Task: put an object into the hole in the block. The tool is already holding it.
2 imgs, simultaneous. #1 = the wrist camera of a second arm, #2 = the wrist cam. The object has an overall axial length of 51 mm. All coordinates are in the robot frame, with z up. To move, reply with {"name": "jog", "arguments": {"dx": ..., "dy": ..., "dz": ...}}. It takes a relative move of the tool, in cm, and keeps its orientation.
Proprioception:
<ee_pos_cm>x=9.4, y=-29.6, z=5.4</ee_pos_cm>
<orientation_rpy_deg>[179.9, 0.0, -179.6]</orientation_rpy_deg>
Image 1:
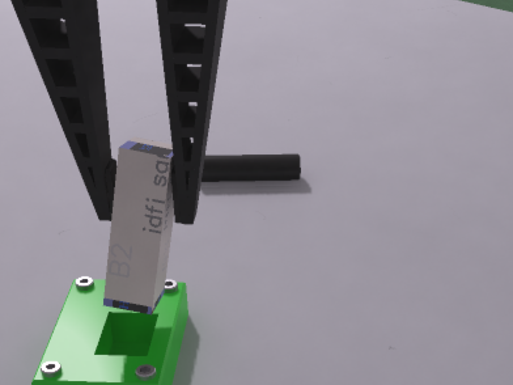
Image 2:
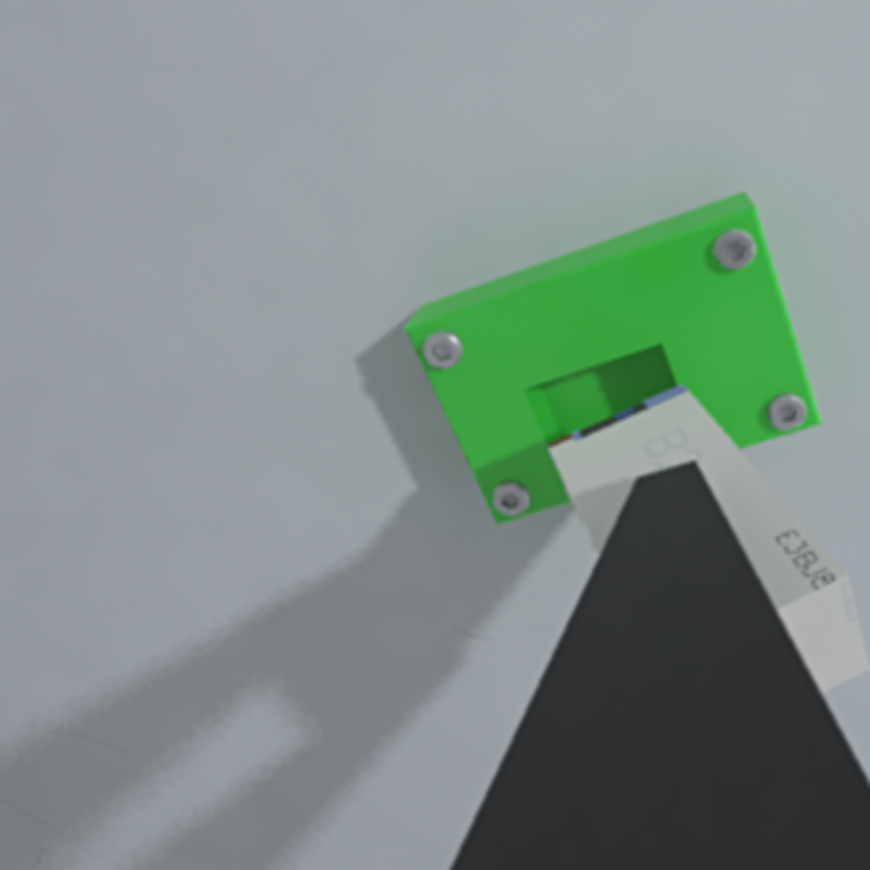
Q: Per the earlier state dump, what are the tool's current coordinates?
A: x=9.4, y=-29.6, z=5.4
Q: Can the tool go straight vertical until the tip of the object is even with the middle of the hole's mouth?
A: {"name": "jog", "arguments": {"dx": 0.0, "dy": 0.0, "dz": -1.2}}
